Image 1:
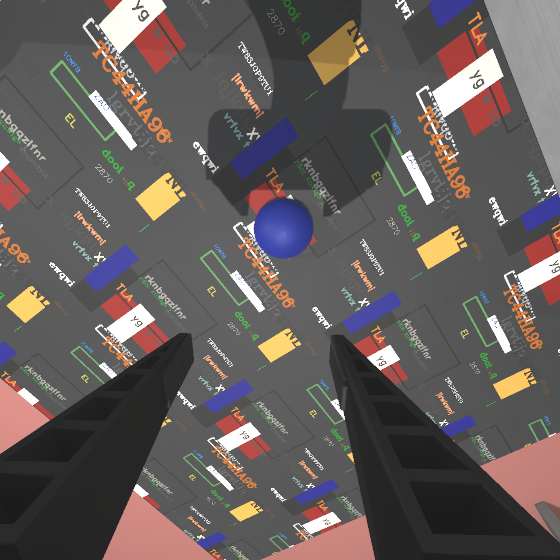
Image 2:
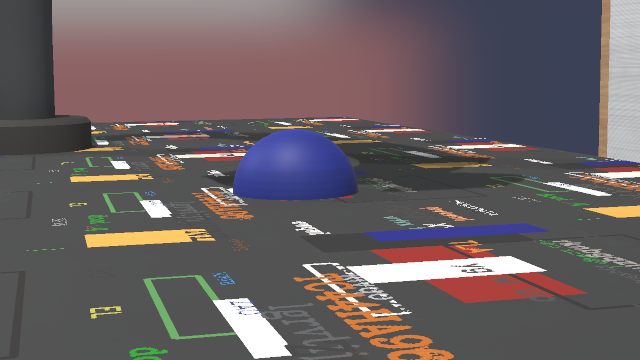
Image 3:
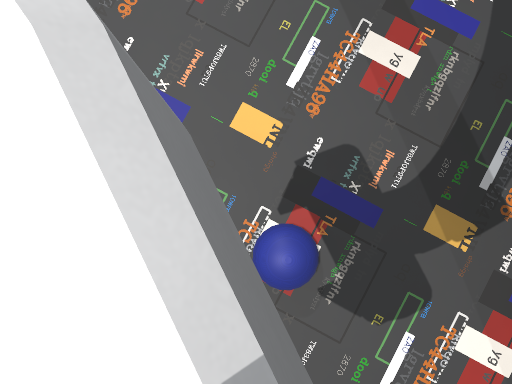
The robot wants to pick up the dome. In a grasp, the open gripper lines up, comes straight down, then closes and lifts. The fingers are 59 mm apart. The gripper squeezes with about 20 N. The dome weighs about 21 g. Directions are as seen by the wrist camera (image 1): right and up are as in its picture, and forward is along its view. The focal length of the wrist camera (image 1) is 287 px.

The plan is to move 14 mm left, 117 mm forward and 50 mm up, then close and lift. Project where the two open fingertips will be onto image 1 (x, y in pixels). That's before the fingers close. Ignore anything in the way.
(218, 255) and (288, 255)

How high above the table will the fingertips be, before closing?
14 mm

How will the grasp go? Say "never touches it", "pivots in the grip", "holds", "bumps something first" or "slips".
bumps something first

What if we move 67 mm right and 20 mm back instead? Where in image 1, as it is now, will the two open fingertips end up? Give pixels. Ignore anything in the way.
(361, 359) and (526, 361)

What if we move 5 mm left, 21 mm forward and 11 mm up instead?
(196, 315) and (313, 316)

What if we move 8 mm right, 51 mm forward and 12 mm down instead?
(231, 346) and (329, 348)

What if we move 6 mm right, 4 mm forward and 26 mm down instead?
(209, 403) and (342, 405)
